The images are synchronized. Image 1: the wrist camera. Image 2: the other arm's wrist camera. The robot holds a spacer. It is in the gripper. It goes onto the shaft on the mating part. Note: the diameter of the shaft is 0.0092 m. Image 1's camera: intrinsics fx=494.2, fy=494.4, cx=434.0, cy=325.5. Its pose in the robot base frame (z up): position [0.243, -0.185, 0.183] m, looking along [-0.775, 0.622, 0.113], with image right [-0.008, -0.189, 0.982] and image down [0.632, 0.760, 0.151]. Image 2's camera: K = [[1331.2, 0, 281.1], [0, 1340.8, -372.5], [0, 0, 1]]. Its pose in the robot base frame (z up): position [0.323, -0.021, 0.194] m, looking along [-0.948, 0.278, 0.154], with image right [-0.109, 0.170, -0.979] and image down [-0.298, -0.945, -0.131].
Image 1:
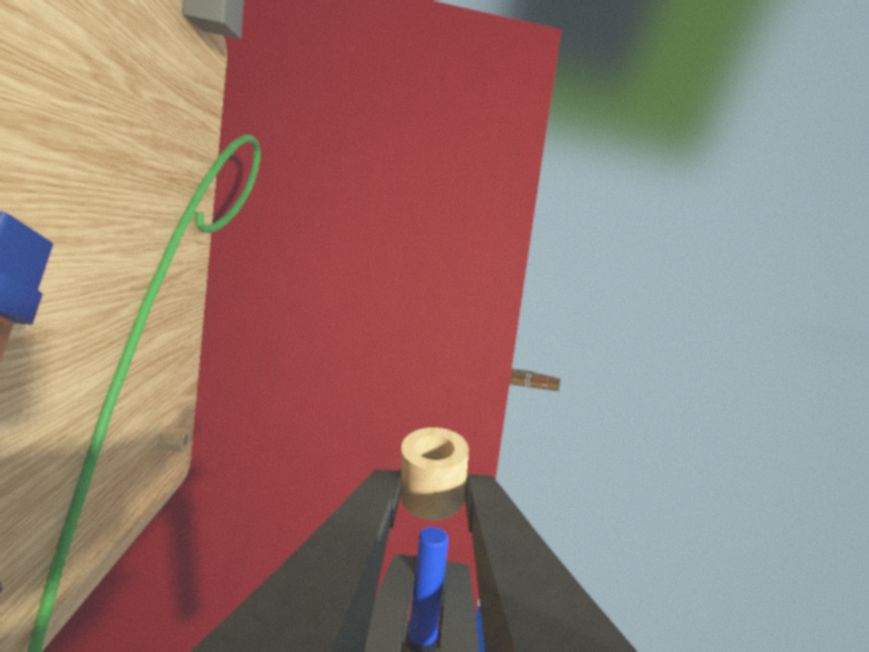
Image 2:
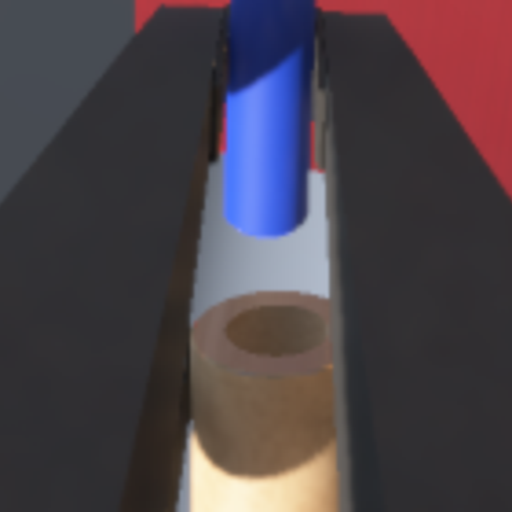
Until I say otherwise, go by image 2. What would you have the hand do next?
Swing the spacer's back end 2° left and 9° away from the camera, pivoting on its leading end. Shift the spacer 1.6 mm left. Then slide it straight on.
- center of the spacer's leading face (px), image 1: x=432, y=496
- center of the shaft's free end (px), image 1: x=433, y=534
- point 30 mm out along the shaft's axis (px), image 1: x=443, y=447
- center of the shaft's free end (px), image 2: x=266, y=216
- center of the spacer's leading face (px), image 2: x=277, y=329
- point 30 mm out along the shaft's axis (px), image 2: x=258, y=466
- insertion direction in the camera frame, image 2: [0.03, -0.99, -0.13]
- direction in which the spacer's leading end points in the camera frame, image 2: [-0.01, -1.00, 0.03]
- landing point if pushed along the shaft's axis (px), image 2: x=280, y=217
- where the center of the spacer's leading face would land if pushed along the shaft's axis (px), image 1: x=428, y=534
